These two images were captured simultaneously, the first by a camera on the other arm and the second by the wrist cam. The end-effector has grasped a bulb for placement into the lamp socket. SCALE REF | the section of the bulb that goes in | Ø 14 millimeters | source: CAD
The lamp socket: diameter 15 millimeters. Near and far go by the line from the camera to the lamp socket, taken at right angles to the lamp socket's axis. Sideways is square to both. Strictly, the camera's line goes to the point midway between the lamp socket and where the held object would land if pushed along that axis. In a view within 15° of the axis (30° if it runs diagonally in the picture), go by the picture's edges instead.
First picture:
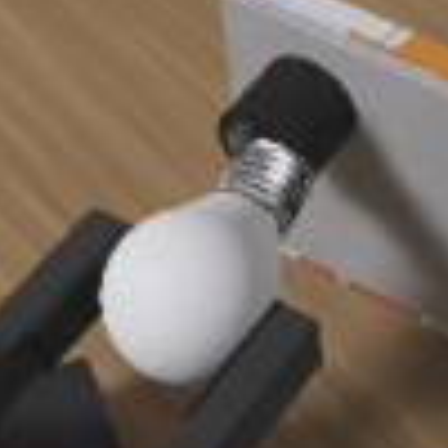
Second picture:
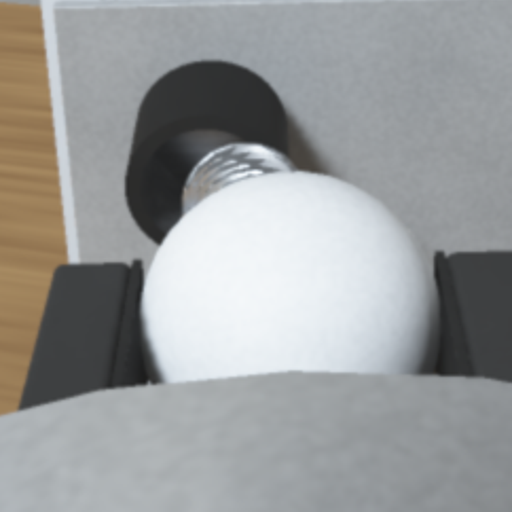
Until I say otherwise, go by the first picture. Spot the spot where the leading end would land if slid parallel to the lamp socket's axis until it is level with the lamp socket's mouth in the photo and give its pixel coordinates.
(282, 165)
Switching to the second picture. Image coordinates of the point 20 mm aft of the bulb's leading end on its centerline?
(271, 273)
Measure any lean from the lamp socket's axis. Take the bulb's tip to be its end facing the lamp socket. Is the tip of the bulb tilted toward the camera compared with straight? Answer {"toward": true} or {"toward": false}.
{"toward": false}
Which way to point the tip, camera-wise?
Toward the camera.
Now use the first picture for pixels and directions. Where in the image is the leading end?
(277, 171)
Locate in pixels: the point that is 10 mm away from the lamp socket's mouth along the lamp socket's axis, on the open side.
(227, 194)
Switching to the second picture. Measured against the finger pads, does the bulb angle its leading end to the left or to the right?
left
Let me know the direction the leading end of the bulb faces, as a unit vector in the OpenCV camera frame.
[-0.20, -0.29, 0.94]
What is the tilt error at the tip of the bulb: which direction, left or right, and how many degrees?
Left, 9°
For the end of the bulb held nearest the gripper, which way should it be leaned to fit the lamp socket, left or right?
left
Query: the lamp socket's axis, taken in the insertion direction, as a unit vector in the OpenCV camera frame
[-0.03, -0.42, 0.91]
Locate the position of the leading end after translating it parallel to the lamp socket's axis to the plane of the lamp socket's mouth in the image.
(242, 191)
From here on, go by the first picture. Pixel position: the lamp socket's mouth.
(262, 154)
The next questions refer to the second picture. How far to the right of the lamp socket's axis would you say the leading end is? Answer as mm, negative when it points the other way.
4.0
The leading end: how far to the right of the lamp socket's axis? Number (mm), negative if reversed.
4.0
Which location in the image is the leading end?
(242, 198)
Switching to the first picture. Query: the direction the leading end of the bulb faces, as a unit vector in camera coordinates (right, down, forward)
[0.34, -0.61, 0.71]
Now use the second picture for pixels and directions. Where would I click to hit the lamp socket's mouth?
(207, 189)
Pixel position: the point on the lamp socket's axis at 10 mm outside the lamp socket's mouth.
(203, 235)
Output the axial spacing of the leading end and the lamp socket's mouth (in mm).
1.5
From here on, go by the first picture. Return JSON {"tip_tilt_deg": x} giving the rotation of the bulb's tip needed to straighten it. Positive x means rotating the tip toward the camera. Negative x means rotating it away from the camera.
{"tip_tilt_deg": 11}
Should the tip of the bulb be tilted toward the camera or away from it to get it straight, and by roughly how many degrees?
Toward the camera, 11°
